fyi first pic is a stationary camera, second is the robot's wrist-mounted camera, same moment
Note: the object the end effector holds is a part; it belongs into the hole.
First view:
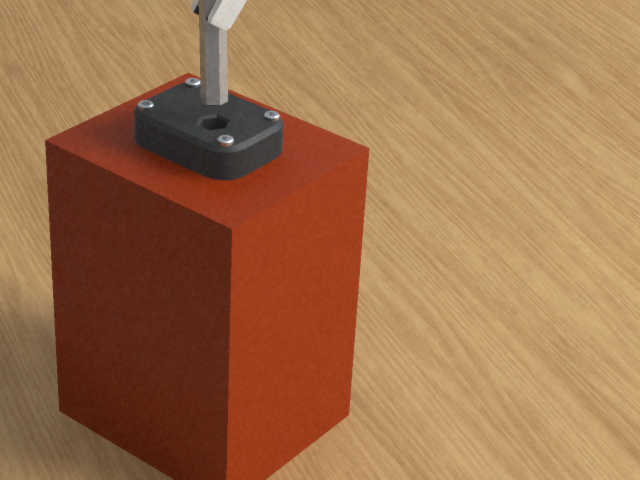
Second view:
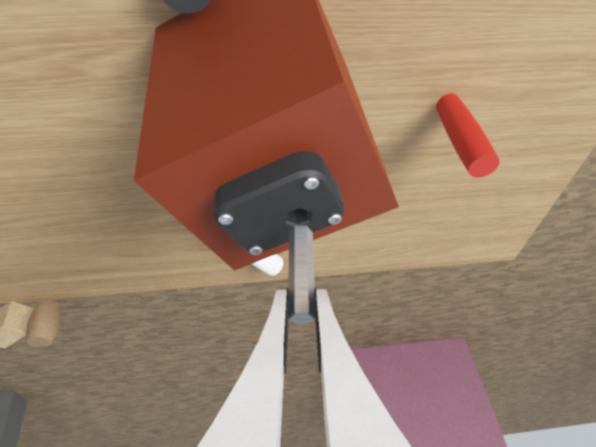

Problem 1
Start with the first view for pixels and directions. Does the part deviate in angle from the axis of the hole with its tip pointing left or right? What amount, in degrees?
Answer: right, 2°
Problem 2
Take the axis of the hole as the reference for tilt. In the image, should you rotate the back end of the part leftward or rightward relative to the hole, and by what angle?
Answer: Rightward, 2°
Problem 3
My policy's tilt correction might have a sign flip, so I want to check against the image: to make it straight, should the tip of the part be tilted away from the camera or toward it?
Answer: The tip should be tilted away from the camera.
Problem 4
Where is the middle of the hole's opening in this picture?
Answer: [213, 122]
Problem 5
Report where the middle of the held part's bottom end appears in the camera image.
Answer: [214, 102]
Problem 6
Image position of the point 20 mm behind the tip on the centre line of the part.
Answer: [213, 44]
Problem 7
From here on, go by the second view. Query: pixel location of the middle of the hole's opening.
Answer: [298, 217]
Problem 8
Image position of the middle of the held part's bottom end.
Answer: [300, 231]
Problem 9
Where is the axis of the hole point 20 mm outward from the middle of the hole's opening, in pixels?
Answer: [305, 259]
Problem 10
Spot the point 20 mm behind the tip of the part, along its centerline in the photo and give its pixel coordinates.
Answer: [301, 275]
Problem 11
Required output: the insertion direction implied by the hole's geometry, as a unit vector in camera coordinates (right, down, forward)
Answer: [-0.13, -0.76, 0.63]
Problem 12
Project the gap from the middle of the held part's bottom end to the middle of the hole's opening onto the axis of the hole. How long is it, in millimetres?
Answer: 7 mm
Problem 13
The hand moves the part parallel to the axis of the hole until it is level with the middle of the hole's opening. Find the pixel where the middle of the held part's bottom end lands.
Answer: [298, 217]
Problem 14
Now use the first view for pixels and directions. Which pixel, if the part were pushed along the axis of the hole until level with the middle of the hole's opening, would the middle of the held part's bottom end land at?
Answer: [214, 121]
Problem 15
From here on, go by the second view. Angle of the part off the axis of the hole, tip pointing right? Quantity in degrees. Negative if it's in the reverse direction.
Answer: 7
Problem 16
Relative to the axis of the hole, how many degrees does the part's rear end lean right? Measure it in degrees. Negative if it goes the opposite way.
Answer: -7
